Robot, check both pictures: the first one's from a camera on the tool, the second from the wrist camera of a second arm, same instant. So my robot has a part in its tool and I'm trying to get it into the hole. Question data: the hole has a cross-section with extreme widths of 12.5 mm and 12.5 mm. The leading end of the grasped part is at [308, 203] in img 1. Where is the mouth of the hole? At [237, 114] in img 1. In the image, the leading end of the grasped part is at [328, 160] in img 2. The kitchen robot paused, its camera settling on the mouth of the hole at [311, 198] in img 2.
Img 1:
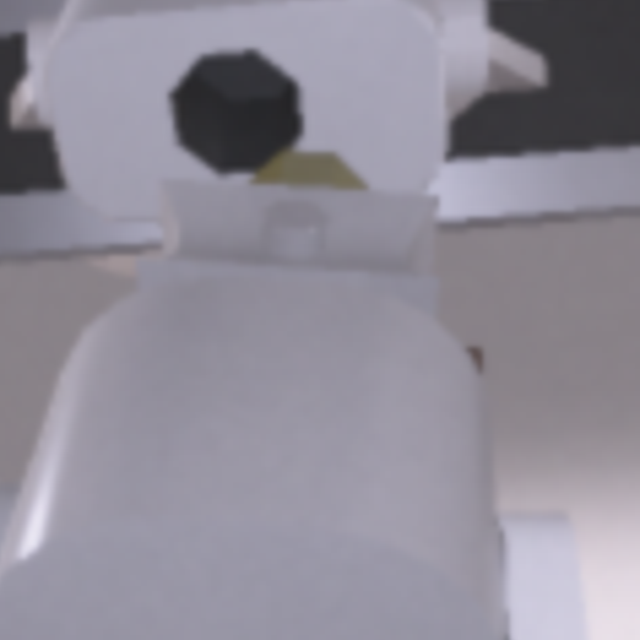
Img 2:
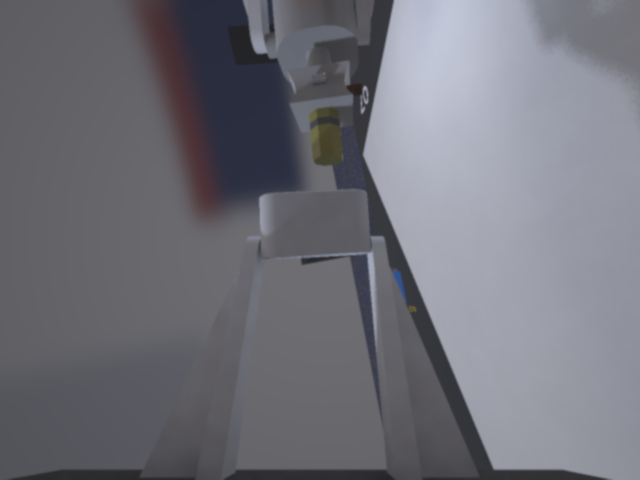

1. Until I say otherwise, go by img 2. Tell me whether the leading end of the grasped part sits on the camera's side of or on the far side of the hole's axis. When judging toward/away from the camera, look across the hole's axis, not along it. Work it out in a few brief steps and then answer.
Img 2: tip at [328, 160], hole at [311, 198]
Img 1: tip at [308, 203], hole at [237, 114]
Let g be the gap along the axis, d the offset away from img 2's camera, and s the offset to the right in img 2
s ≈ 7.0 mm
In img 2 it looks 13.5 mm out along the axis: 0.97 g - 0.24 d + 0.01 s = 13.5
In img 1 it looks 6.6 mm out along the axis: 0.42 g - 0.88 d - 0.22 s = 6.6
Solving: g = 13.1 mm, d = -3.0 mm
So: camera's side

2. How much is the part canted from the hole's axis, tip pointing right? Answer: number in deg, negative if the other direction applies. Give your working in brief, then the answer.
Tip at [328, 160]
50 mm back along its center line: [316, 35]
If it were straight, that would be at [321, 35]
The difference has a component of 4.6 px left
At about 2.6 px/mm, that's 4.6 / 2.6 = 1.8 mm
Its back end leans asin(1.8 / 50) = 2° that way, so its tip points right
So: 2

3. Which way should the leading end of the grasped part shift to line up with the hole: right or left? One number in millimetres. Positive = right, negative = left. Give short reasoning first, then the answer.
Tip at [328, 160], hole at [311, 198]
Gap along the axis ≈ 13.1 mm
Pushed straight in, it lands at [330, 195]
Its miss has a component of 19.1 px right
Scale that way ≈ 2.73 px/mm
Offset = 19.1 / 2.73 = 7.0 mm
So: -7.0
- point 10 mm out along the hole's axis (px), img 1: [229, 162]
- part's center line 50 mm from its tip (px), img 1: [259, 574]
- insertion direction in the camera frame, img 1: [0.04, -0.64, 0.76]
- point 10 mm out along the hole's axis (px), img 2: [310, 172]
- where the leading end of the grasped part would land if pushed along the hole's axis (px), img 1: [312, 139]
